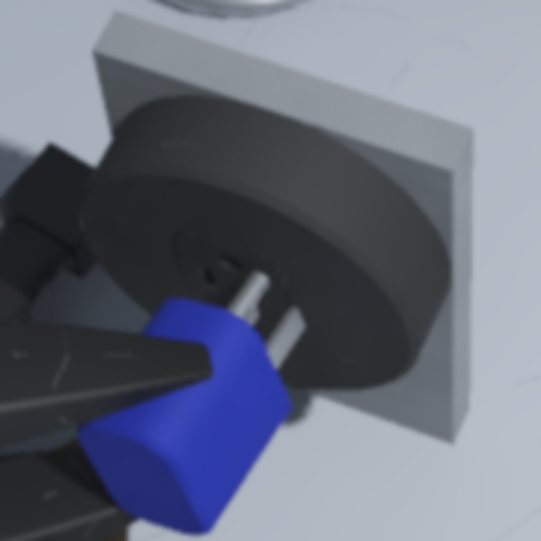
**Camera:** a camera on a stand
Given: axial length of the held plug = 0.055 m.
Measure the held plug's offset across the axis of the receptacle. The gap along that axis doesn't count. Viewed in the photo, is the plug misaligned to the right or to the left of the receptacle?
Right
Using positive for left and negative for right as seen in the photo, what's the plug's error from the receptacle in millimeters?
-9.6 mm
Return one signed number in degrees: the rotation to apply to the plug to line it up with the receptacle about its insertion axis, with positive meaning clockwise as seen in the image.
18
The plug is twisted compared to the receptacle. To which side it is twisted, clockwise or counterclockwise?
Counterclockwise
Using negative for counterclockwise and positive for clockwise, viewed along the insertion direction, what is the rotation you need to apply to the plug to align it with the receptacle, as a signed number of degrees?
+18°
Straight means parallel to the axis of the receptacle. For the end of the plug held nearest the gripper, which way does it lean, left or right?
left
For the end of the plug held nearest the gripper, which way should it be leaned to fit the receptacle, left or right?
right
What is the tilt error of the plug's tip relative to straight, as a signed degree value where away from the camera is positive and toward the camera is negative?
+2°
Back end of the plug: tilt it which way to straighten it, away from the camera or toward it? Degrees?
Away from the camera, 2°
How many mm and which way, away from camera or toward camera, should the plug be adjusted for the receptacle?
6.6 mm away from the camera.
